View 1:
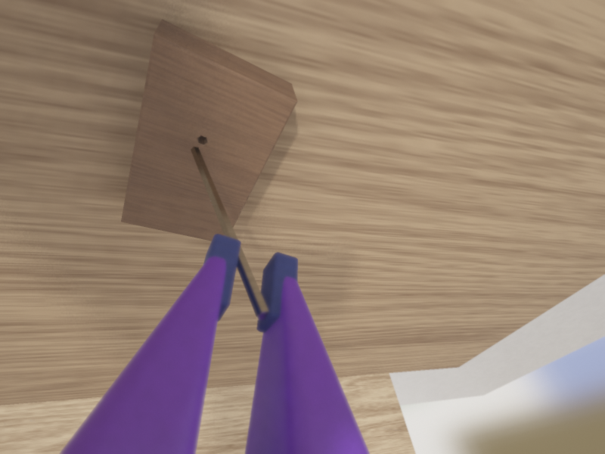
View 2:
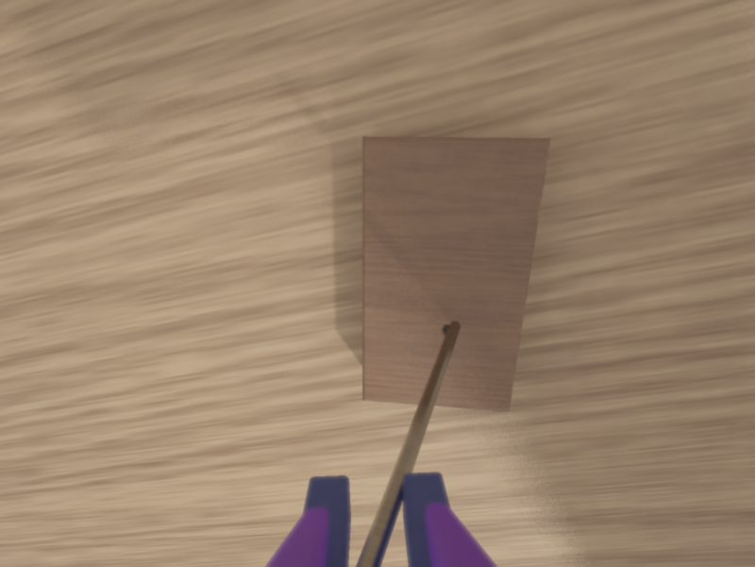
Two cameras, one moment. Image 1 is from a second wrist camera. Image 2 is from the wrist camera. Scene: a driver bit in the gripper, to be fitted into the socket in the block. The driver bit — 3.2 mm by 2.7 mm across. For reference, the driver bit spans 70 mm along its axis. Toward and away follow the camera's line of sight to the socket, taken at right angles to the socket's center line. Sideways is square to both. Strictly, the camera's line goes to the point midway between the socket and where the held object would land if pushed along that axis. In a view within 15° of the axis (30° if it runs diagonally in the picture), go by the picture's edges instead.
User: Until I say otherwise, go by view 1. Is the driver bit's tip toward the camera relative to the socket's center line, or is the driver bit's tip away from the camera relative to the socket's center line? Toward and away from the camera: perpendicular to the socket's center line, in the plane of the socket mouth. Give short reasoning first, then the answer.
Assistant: View 1: tip at (195, 150), socket at (202, 140)
View 2: tip at (455, 325), socket at (448, 330)
Let g be the gap along the axis, d the offset away from view 1's camera, and s the offset to the right in view 1
s ≈ -2.0 mm
In view 1 it looks 3.7 mm out along the axis: 0.52 g + 0.86 d + 0.01 s = 3.7
In view 2 it looks -1.2 mm out along the axis: 0.42 g - 0.91 d - 0.04 s = -1.2
Solving: g = 2.7 mm, d = 2.7 mm
=> Away
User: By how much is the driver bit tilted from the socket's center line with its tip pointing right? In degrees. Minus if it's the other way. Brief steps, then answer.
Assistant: Tip at (195, 150)
50 mm back along its center line: (236, 250)
If it were straight, that would be at (178, 263)
The difference has a component of 54.6 px right
At about 4.25 px/mm, that's 54.6 / 4.25 = 12.8 mm
Its tail end leans asin(12.8 / 50) = 15° that way, so its tip points left
=> -15
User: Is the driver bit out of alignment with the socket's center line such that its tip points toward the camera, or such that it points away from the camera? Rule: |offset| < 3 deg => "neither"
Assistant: Away
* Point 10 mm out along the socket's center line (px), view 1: (200, 156)
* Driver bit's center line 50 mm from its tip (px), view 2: (399, 478)
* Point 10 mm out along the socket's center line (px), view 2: (450, 346)
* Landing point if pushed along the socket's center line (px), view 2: (454, 321)
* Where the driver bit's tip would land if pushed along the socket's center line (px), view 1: (195, 146)
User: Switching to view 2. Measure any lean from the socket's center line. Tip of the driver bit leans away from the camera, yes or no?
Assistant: No
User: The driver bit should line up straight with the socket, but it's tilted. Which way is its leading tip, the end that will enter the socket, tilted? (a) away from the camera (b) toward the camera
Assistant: b
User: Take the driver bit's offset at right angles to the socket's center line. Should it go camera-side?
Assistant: No.
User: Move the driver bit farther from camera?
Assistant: Yes
